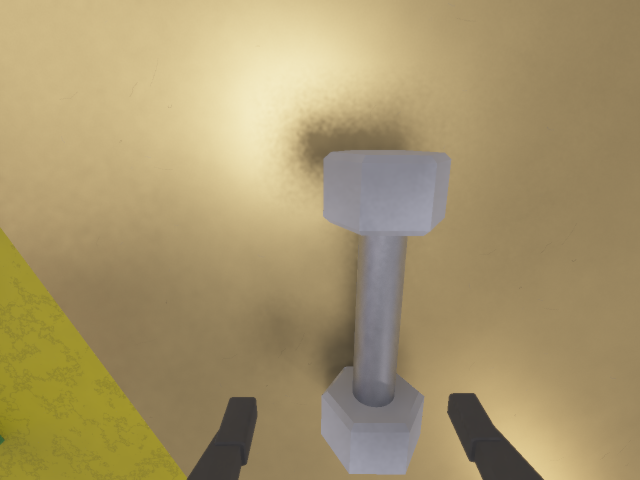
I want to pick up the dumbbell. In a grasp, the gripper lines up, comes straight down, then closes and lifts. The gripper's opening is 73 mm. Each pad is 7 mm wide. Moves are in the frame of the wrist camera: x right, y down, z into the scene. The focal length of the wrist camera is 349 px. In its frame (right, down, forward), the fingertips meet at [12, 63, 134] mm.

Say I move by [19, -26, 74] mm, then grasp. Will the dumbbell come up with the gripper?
Yes.
